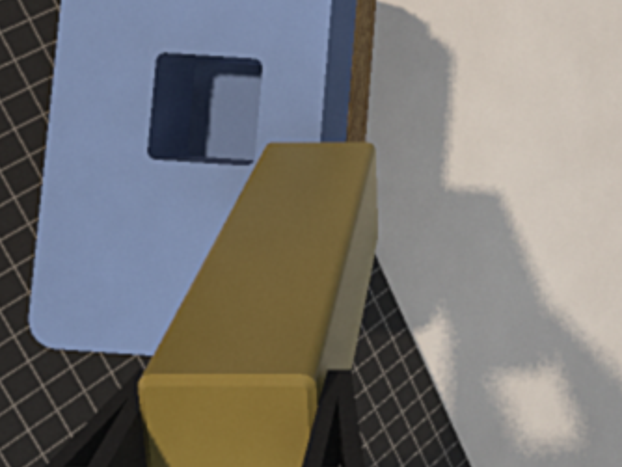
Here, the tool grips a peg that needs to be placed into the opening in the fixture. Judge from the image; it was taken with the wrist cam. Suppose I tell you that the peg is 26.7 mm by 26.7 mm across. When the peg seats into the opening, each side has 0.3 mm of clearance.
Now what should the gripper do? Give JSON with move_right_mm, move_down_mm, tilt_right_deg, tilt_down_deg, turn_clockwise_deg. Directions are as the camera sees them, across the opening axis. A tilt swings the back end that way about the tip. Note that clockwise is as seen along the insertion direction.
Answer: {"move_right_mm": -31.4, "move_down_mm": -20.3, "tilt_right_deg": 0, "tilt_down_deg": -21, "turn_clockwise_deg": 4}
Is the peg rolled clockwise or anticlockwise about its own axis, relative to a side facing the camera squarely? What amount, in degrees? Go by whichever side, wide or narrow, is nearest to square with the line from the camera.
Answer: anticlockwise, 20°
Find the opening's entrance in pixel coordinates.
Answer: [205, 108]
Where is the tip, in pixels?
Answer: [322, 191]
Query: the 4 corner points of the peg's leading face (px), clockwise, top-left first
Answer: [270, 144], [371, 144], [374, 236], [275, 236]
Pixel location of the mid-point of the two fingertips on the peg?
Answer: [247, 399]
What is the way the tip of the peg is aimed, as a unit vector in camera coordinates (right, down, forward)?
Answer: [0.00, -0.28, 0.96]
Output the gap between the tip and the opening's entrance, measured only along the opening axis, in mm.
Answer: 8 mm
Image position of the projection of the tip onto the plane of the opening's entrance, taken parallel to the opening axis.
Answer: [327, 189]
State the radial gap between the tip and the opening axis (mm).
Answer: 37 mm
